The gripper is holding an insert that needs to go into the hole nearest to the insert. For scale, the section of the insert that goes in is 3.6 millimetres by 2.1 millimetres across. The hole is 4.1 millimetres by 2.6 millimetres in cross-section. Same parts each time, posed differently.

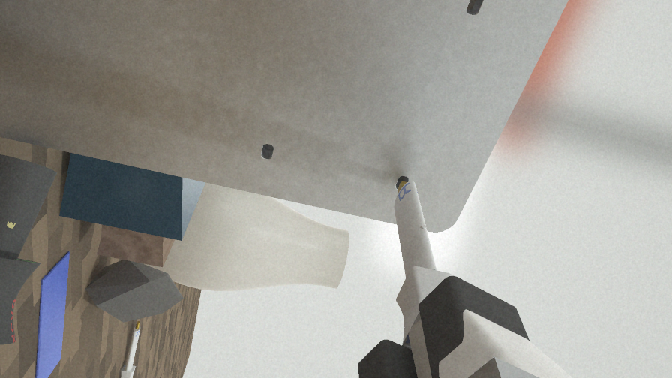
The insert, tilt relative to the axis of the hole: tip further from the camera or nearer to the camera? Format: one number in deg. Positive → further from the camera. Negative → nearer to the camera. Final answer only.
0

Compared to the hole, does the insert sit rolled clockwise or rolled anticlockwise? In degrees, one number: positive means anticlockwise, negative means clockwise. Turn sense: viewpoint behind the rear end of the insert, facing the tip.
0

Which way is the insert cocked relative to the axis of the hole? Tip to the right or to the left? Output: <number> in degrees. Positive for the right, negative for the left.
0

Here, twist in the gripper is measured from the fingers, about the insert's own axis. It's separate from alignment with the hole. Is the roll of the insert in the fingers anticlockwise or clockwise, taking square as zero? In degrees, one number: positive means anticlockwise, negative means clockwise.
17

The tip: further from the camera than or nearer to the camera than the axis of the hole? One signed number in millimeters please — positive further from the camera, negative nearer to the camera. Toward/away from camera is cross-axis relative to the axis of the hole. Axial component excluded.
0.1

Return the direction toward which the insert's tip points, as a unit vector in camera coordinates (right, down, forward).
[0.00, -0.55, 0.84]

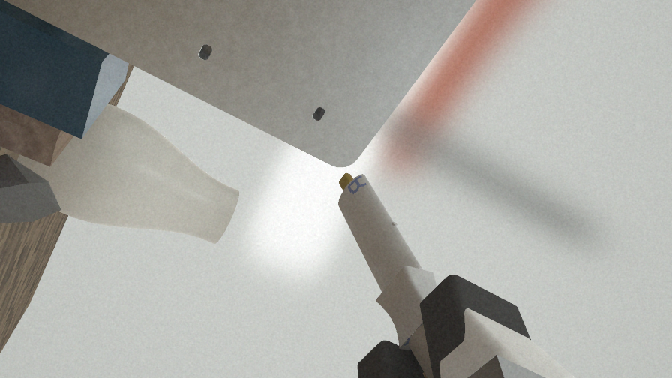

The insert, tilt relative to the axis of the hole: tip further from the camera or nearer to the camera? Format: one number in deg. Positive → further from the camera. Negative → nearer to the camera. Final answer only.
-6

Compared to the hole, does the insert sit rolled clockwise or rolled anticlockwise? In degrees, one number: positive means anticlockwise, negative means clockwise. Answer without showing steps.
0

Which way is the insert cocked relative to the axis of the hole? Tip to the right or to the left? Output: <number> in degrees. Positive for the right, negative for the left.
-13

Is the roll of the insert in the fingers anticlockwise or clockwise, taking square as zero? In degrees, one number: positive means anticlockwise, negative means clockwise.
-1

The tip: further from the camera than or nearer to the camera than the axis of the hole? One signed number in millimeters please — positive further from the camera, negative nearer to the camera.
4.1

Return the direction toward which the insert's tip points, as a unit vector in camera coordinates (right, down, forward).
[-0.31, -0.59, 0.74]

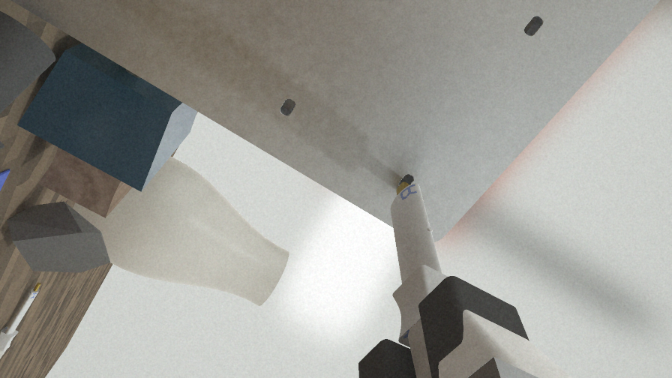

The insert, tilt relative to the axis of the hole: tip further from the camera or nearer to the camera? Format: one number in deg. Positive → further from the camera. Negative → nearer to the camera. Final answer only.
-6

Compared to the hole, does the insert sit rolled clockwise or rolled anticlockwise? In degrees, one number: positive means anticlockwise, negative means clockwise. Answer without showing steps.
1

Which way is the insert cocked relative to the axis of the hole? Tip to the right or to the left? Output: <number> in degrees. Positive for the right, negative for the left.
0

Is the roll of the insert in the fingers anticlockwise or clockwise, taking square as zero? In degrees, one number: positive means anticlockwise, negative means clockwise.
0

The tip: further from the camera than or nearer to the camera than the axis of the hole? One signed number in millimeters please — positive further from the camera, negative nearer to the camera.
1.1

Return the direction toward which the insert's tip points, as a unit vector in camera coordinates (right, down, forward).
[0.00, -0.55, 0.84]

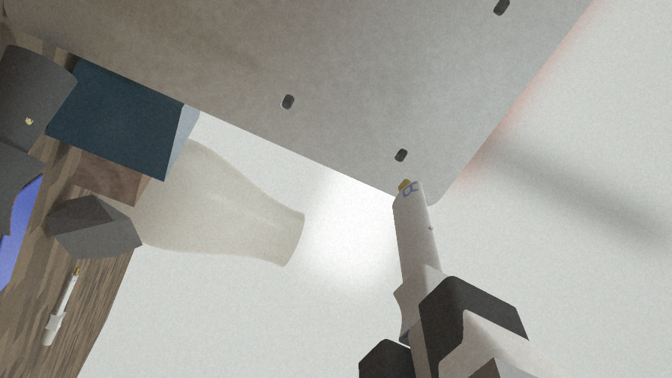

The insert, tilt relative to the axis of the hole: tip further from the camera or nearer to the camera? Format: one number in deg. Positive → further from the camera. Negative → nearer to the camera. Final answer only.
-1

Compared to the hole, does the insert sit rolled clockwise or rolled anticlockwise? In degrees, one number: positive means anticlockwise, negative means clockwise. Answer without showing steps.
-5

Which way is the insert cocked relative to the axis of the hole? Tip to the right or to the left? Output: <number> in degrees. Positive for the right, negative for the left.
1

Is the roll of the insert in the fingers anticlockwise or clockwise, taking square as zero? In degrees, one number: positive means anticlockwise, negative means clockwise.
0

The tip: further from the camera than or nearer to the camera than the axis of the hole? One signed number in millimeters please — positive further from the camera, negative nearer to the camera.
-1.2

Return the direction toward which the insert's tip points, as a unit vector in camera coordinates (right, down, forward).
[0.01, -0.56, 0.83]

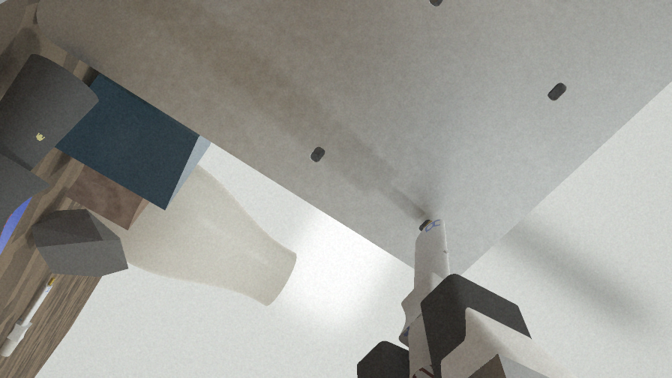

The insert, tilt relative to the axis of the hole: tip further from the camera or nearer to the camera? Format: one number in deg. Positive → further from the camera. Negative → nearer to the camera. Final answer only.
10

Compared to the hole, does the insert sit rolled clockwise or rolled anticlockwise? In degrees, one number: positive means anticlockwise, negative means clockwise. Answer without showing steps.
1

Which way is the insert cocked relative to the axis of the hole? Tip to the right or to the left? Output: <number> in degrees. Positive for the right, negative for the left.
4

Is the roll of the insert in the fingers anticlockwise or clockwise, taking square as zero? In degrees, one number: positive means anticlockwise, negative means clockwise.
0

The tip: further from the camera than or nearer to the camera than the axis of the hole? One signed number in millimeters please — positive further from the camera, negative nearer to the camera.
-0.6

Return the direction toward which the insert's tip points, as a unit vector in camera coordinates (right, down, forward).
[0.16, -0.33, 0.93]

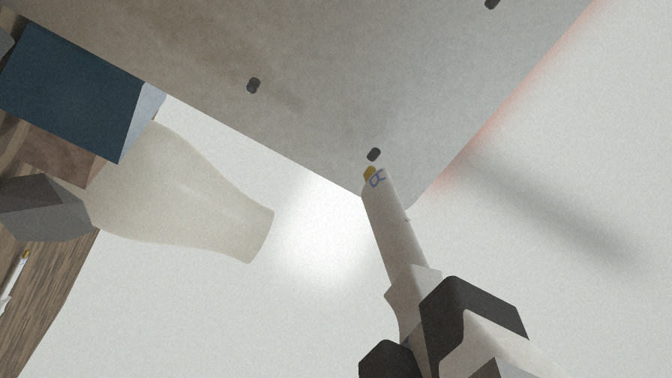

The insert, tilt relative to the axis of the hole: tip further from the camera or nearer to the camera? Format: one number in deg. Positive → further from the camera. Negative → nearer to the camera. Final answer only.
-8

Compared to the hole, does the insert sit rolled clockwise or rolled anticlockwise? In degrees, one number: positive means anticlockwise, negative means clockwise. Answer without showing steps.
5

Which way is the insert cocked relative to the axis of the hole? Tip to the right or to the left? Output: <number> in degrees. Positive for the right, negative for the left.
-10

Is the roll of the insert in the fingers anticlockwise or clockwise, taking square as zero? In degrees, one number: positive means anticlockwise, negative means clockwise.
5

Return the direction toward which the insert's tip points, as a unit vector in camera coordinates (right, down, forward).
[-0.18, -0.63, 0.76]

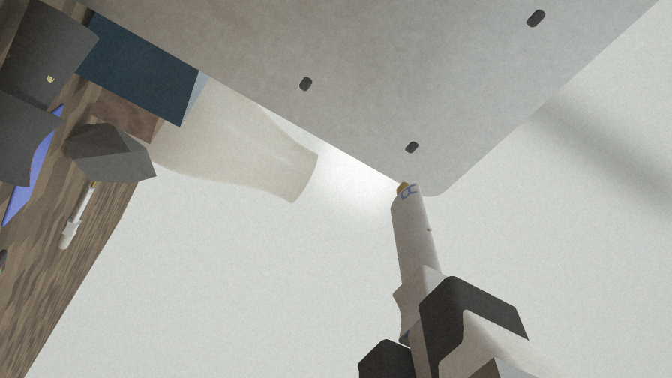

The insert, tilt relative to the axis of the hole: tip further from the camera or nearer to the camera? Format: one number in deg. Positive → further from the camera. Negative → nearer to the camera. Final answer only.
8

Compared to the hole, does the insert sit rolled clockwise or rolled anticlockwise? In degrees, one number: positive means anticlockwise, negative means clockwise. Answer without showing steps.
0

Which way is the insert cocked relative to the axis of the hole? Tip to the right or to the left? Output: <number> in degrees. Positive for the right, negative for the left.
-7

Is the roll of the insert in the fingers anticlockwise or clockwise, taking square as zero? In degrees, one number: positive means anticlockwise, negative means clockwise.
0

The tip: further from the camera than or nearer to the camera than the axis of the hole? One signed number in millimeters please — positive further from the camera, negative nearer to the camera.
-1.7

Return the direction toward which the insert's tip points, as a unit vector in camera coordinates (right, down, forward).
[0.00, -0.55, 0.84]

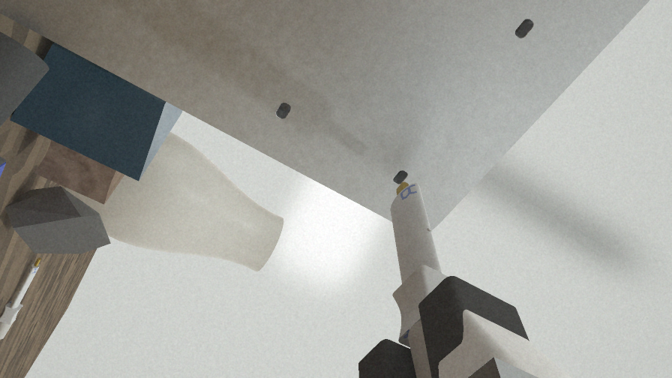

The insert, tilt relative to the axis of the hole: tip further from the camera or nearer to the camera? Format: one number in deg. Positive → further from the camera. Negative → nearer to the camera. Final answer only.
0

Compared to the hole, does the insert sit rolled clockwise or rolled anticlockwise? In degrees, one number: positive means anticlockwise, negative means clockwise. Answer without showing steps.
0

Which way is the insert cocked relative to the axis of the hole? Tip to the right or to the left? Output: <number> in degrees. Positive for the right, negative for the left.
0

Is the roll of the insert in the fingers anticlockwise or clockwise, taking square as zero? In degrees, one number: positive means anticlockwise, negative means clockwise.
0

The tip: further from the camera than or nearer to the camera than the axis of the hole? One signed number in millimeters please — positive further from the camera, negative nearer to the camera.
0.0

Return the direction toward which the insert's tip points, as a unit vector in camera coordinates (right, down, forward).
[0.00, -0.55, 0.84]
